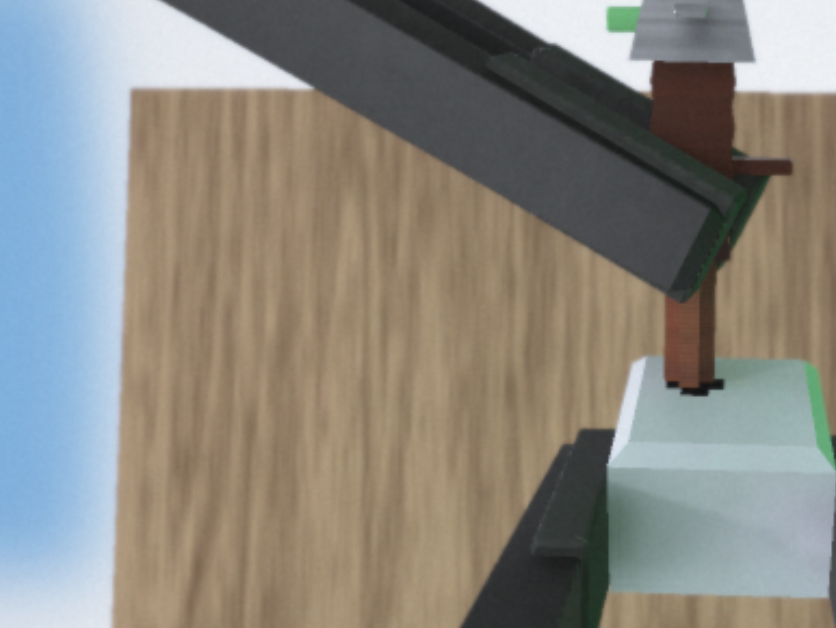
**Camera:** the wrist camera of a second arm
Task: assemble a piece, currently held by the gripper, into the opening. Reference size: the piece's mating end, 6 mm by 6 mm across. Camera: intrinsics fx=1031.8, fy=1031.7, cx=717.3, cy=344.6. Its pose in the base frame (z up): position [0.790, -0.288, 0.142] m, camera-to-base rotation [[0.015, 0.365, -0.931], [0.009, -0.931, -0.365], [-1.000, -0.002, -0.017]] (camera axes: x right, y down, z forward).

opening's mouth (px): (695, 383)
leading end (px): (689, 378)
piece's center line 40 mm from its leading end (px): (694, 33)
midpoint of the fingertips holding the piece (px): (730, 235)
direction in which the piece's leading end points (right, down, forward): [-0.02, 0.94, 0.35]
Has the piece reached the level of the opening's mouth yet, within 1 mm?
yes
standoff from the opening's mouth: 0 mm
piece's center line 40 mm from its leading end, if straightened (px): (694, 33)
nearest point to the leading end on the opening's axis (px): (695, 382)
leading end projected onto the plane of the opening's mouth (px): (689, 379)
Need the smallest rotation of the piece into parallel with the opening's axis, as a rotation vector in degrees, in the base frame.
[0, 0, -1]
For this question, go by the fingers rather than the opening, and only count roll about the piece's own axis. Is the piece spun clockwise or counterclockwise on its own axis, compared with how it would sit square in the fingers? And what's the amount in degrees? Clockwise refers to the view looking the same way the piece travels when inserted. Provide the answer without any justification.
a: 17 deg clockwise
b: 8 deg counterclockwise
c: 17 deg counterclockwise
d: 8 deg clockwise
c
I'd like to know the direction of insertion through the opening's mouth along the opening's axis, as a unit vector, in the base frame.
[0.00, -1.00, 0.01]
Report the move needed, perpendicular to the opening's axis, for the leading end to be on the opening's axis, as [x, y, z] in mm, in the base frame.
[1.2, 0.0, -0.7]
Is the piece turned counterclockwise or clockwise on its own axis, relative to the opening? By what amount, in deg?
counterclockwise, 1 deg
